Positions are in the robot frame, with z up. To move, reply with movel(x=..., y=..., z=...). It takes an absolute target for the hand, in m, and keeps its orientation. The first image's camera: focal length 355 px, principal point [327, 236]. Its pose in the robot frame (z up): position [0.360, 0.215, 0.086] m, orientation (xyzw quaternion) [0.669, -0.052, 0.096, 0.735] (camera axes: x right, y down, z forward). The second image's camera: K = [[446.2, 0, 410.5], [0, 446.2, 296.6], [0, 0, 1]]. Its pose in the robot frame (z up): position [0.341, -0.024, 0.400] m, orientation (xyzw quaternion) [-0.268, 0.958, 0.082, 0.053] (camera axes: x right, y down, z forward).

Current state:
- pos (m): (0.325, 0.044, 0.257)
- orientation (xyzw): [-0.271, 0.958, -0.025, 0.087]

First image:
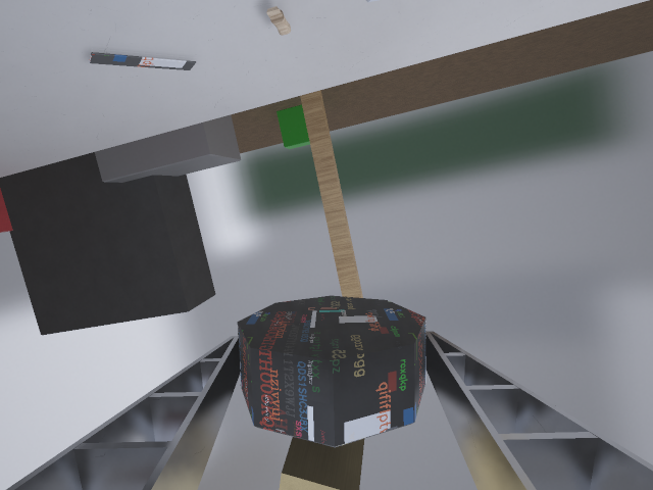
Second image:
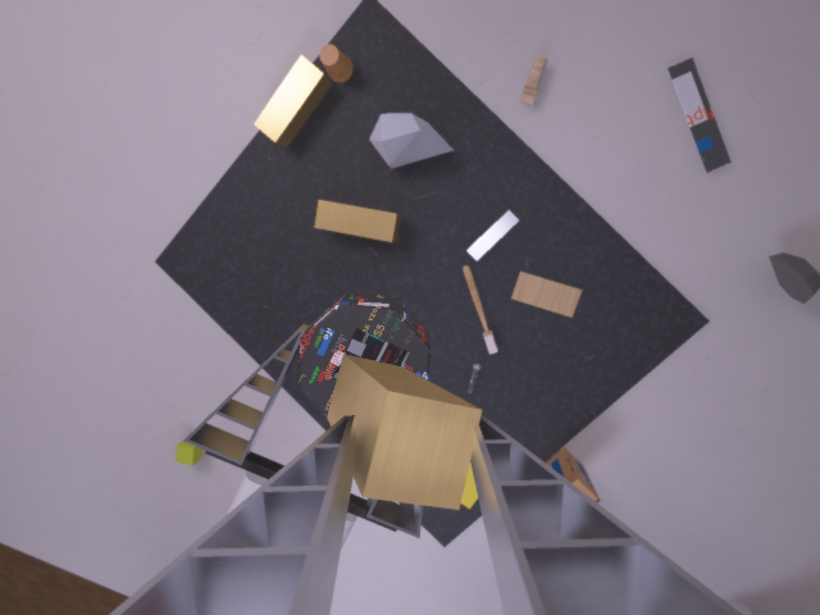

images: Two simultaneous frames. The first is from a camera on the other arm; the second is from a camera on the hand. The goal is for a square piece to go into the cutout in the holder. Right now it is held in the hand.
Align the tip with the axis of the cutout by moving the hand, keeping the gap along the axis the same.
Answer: movel(x=0.326, y=0.041, z=0.257)
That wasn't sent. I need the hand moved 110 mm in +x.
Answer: movel(x=0.435, y=0.044, z=0.257)
